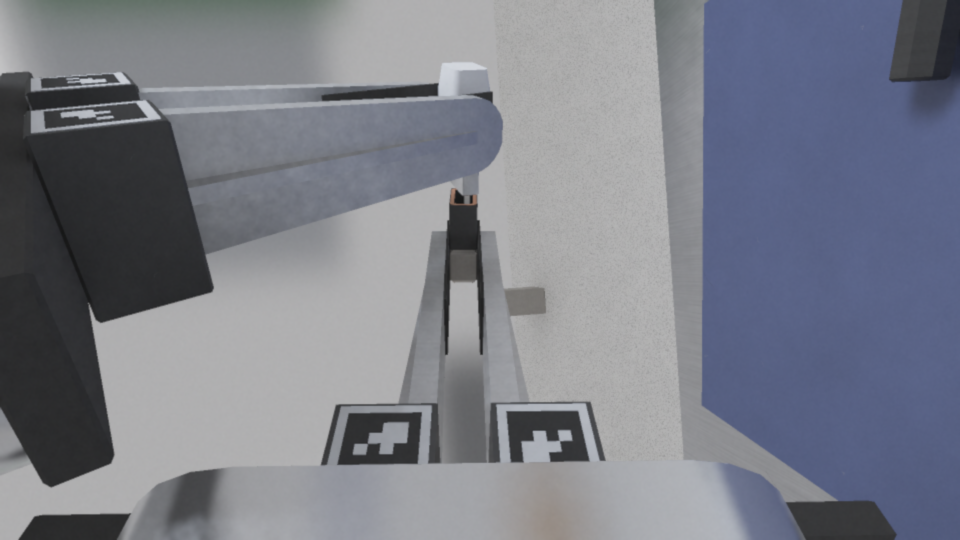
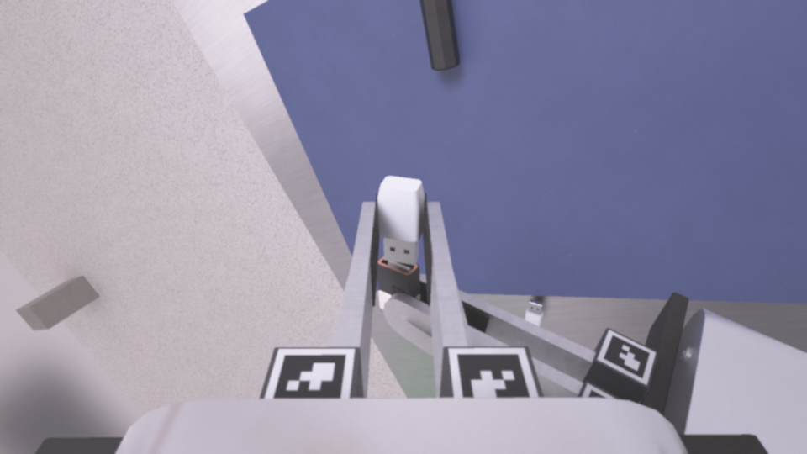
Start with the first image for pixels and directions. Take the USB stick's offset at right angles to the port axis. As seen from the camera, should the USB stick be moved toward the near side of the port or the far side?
far
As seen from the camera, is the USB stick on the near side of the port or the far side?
near
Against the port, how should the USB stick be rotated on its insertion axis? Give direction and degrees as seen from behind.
Clockwise 19°
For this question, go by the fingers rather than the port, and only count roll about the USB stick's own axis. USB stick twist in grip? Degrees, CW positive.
+16°
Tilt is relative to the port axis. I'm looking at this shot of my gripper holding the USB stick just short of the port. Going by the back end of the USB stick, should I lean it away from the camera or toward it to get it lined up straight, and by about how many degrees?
Away from the camera, 3°
